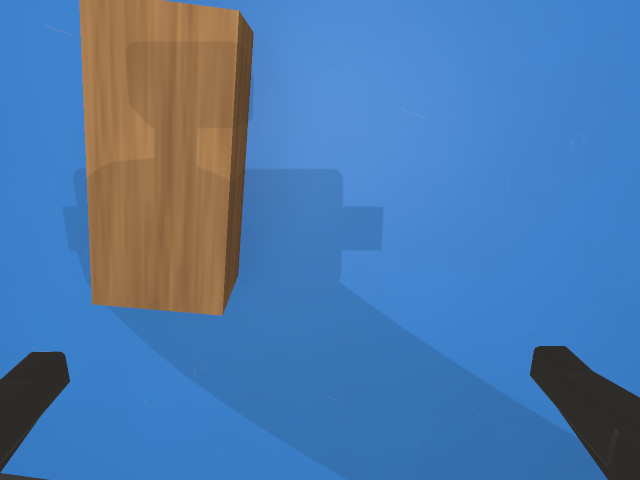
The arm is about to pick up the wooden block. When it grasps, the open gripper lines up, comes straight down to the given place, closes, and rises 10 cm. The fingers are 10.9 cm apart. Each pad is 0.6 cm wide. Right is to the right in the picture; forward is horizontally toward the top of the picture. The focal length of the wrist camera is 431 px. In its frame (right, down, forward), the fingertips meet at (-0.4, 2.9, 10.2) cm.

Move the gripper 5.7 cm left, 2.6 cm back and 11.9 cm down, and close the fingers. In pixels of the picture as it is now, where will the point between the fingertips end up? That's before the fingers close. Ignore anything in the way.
(194, 278)

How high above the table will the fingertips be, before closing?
1.4 cm

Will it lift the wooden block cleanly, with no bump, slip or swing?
Yes.
